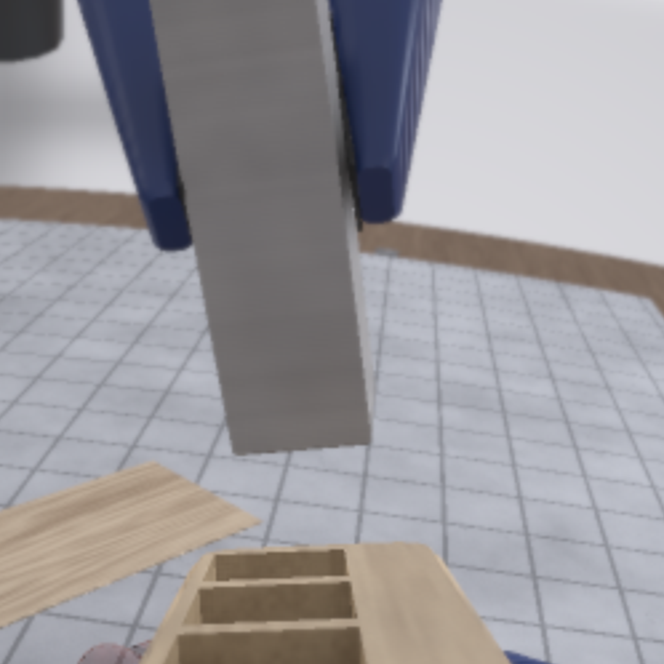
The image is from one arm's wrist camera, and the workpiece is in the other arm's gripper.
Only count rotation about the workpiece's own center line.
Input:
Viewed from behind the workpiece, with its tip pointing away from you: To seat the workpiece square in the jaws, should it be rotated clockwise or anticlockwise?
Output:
anticlockwise
